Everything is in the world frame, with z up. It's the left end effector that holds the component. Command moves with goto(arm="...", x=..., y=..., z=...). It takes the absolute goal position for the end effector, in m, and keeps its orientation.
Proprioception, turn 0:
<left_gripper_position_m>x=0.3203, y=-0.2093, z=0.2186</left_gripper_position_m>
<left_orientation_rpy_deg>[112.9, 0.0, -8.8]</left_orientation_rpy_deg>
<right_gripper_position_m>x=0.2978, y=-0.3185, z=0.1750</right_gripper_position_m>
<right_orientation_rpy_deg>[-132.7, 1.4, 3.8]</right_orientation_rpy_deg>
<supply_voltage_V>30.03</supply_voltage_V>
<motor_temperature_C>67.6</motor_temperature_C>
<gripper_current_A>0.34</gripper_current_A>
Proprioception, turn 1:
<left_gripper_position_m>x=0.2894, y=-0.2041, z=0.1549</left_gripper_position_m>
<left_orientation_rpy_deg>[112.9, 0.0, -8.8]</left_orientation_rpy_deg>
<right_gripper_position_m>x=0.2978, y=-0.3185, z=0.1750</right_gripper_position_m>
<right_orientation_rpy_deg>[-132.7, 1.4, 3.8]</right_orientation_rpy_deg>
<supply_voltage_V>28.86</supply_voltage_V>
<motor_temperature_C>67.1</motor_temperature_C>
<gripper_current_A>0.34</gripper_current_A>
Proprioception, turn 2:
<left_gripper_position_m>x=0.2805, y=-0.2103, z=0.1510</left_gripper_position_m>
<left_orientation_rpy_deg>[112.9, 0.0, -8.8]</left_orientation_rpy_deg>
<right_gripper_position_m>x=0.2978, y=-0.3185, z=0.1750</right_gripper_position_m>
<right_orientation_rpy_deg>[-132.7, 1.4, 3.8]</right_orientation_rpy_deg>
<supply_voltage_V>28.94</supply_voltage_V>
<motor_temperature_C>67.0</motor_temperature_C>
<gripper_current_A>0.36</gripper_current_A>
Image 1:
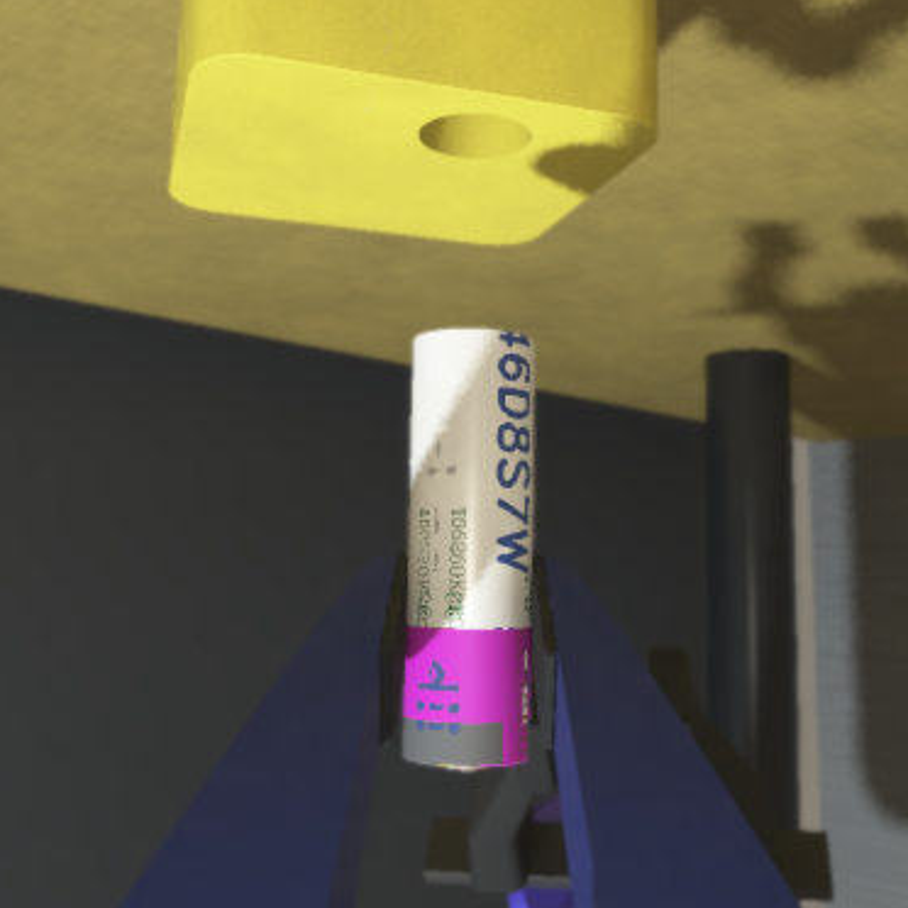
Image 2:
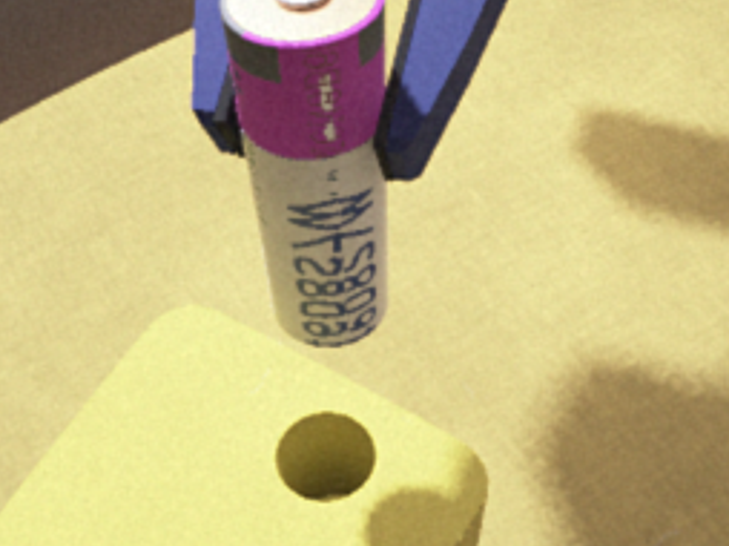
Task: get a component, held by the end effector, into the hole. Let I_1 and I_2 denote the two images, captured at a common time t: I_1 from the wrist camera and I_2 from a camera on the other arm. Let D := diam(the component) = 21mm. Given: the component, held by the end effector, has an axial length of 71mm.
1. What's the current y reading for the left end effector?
-0.2103
